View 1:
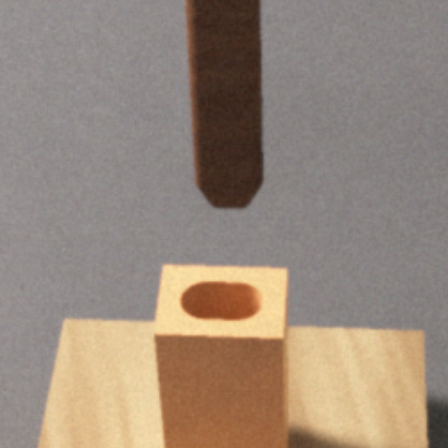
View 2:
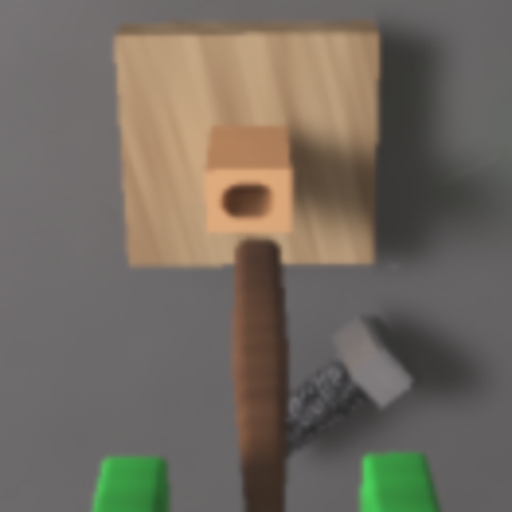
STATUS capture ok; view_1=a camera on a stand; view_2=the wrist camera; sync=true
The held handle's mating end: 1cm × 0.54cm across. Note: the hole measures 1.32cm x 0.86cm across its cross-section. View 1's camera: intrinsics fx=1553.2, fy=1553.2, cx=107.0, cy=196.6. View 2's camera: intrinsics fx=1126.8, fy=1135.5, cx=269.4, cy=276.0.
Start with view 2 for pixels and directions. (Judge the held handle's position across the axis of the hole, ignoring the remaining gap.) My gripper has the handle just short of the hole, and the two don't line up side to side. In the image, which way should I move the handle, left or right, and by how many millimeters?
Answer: Left, 2 mm
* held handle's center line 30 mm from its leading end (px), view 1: x=223, y=33
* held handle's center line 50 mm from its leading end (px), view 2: x=260, y=348
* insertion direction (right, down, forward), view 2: [-0.01, -0.39, 0.92]
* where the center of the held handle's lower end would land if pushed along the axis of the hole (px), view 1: x=234, y=309

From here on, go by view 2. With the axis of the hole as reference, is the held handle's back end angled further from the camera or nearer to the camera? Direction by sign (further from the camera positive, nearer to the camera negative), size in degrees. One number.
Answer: 0.0
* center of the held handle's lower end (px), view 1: x=229, y=201
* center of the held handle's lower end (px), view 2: x=258, y=244
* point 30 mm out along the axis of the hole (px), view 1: x=214, y=154
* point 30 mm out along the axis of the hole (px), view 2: x=247, y=248
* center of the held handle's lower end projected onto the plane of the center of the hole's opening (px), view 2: x=257, y=209
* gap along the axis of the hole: 23 mm
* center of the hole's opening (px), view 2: x=248, y=201
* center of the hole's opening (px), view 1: x=221, y=300

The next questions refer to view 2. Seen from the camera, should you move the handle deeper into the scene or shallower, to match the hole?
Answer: Shallower

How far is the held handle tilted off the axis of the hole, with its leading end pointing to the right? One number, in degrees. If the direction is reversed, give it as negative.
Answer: -0.3

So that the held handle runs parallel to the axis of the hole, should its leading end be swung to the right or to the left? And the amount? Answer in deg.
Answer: right, 0.3°
